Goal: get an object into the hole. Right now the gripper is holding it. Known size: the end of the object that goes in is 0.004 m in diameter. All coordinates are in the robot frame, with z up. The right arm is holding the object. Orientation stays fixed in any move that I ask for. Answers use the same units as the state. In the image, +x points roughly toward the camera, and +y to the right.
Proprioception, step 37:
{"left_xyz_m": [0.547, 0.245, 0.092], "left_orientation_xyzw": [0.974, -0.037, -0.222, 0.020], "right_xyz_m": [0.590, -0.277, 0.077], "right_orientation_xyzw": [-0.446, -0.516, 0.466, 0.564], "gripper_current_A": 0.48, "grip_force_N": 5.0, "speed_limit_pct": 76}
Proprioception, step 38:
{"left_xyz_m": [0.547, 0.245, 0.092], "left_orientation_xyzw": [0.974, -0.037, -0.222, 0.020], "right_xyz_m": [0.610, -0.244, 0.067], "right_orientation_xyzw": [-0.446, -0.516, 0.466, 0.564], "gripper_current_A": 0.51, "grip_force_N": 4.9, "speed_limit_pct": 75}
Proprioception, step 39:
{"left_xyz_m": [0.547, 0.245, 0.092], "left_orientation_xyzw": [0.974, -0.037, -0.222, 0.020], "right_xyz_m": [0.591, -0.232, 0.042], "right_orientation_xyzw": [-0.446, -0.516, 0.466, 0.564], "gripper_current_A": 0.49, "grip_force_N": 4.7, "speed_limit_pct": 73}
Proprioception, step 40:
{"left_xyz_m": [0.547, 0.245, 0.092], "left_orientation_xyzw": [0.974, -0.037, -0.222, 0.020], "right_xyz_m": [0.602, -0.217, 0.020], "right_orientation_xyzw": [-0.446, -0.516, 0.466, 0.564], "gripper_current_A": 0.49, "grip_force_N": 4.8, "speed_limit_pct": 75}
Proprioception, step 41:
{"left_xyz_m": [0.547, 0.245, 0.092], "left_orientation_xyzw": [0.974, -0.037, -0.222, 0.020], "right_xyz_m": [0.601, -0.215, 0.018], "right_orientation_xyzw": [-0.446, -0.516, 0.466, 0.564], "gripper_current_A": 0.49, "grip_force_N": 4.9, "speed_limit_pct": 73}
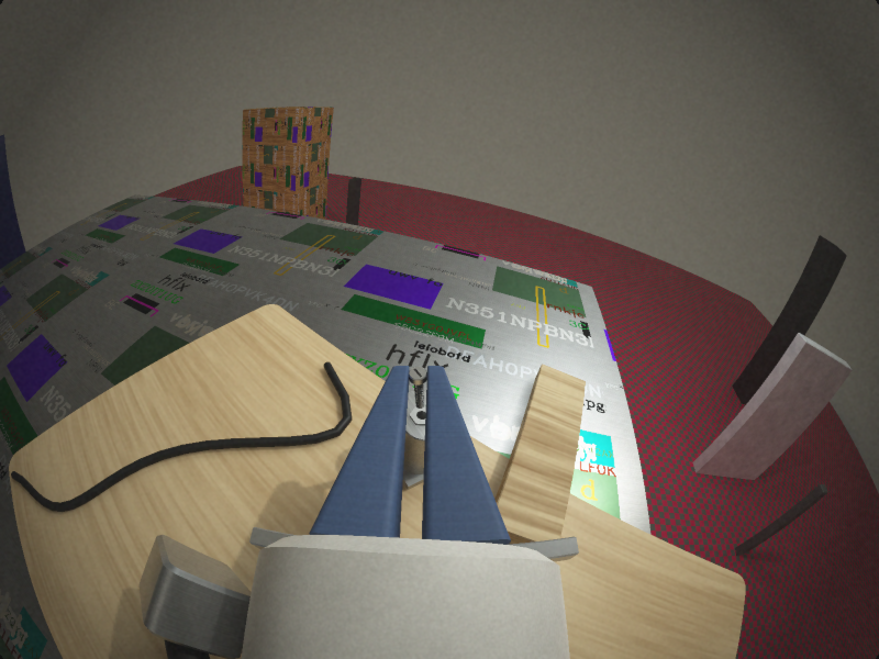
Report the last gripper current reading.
0.49 A
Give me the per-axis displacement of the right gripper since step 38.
[-0.009, 0.029, -0.049]
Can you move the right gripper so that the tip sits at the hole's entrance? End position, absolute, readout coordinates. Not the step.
[0.598, -0.213, 0.008]
